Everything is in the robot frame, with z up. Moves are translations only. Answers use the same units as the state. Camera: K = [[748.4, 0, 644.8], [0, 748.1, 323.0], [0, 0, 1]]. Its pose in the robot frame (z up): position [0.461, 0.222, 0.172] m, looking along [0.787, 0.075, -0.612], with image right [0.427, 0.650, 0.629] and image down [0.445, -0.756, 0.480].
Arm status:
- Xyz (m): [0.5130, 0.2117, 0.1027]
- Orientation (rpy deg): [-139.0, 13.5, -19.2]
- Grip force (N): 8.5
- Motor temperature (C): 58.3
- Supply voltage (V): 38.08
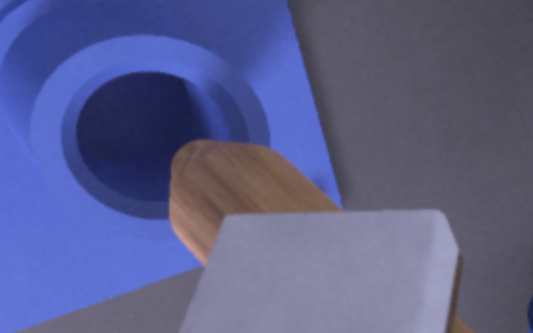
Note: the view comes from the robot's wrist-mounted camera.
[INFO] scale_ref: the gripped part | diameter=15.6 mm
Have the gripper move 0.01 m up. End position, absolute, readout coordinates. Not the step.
[0.5130, 0.2117, 0.1127]

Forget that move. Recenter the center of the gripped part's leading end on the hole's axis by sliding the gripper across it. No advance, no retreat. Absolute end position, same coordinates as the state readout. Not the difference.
[0.5089, 0.2110, 0.1029]
